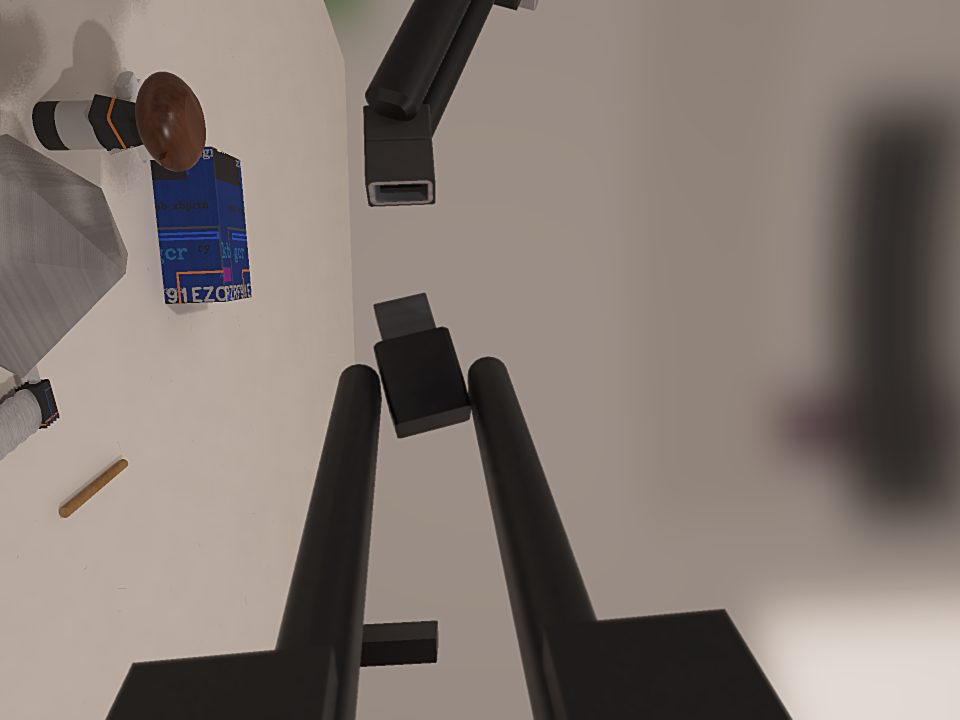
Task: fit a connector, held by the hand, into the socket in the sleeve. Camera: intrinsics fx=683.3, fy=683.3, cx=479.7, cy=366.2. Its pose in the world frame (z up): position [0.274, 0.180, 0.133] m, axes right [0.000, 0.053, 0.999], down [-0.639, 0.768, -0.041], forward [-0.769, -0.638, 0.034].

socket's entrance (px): (401, 192)
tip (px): (400, 303)
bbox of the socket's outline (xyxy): [372, 182, 428, 202]
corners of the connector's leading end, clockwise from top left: (372, 303), (425, 291), (426, 303), (374, 315)
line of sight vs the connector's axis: 61 deg
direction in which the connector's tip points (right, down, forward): [-0.28, -0.88, 0.38]
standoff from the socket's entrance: 26.4 mm
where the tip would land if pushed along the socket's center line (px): (395, 210)
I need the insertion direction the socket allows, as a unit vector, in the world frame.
[0.27, -0.96, -0.04]
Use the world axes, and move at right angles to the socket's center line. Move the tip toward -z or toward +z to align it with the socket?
+z
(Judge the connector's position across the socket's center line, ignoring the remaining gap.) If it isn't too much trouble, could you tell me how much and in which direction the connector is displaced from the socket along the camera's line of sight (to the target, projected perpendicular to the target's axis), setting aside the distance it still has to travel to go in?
6.8 mm away from the camera
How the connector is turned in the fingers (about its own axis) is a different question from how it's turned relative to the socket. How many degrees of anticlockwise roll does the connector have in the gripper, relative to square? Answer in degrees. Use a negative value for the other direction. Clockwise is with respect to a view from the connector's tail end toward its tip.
0
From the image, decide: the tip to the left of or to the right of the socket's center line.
left
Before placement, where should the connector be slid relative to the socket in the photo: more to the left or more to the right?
It should be slid more to the right.
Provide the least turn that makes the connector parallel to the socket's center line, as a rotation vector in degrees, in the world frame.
[-11, -3, -1]
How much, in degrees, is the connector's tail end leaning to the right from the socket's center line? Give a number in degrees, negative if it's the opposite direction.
12
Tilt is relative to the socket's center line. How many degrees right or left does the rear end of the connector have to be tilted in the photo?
12° left.
